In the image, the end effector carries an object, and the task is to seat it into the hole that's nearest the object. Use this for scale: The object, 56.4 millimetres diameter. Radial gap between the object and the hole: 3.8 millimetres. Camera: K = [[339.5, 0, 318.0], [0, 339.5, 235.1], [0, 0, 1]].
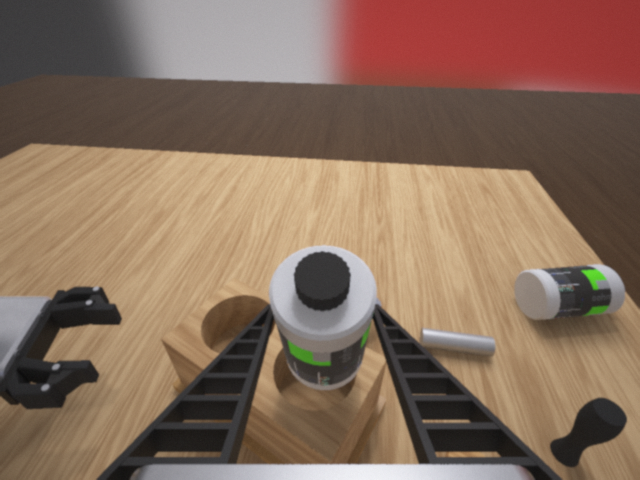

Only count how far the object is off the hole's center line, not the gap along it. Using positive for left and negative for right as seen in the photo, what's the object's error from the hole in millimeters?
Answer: -7.2 mm
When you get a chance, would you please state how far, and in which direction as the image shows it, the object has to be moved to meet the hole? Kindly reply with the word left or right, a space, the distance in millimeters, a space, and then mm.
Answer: left 7.2 mm
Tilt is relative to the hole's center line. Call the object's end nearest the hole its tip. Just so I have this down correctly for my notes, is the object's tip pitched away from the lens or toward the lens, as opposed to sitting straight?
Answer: Away
